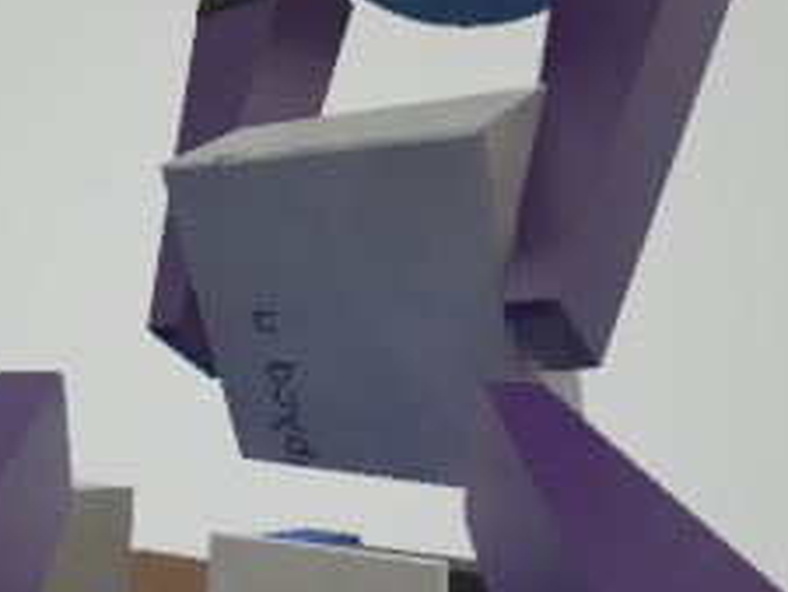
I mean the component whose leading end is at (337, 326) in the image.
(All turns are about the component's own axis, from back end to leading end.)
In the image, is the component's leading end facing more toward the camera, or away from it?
toward
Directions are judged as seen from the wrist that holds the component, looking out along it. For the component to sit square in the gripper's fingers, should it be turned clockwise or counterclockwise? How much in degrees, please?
clockwise, 4°
